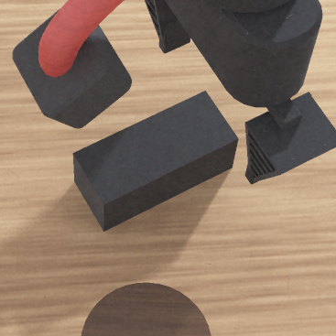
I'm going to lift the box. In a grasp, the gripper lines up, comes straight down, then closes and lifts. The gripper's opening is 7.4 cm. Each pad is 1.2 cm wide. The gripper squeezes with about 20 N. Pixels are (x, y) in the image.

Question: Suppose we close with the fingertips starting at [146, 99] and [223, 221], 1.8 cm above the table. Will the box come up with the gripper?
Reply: Yes
